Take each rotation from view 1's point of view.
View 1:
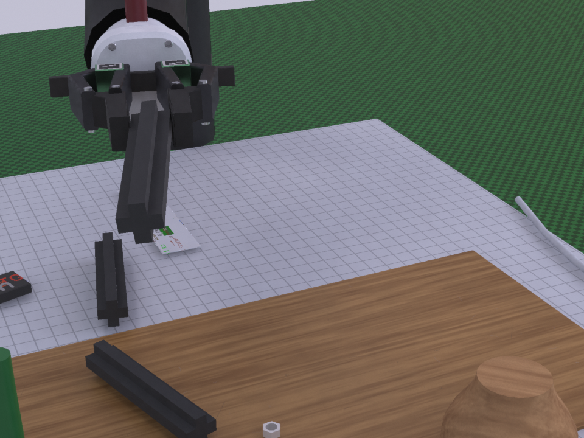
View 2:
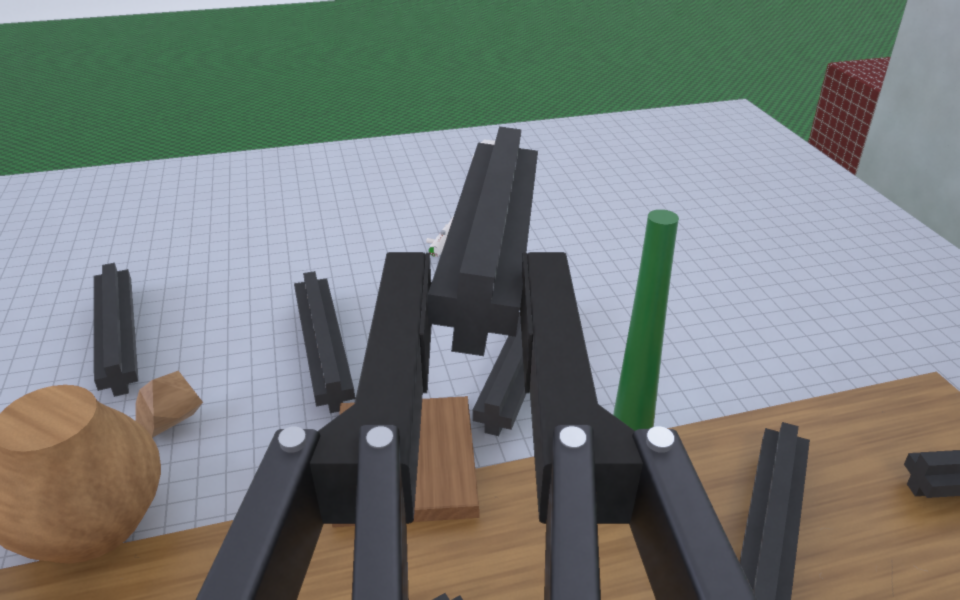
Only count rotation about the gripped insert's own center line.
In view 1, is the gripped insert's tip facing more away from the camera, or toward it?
Toward
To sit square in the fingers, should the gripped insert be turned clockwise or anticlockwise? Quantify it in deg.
Clockwise, 6.0°
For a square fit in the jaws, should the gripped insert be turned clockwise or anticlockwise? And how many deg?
Clockwise, 6.0°
